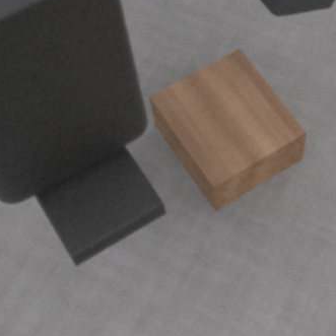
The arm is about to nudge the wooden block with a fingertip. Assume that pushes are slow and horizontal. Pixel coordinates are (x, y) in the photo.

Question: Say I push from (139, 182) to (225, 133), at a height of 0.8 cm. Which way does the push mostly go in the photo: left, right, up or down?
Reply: right

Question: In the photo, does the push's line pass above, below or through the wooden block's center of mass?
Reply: Through it

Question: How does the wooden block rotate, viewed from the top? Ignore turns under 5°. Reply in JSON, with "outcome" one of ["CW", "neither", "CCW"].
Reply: {"outcome": "neither"}
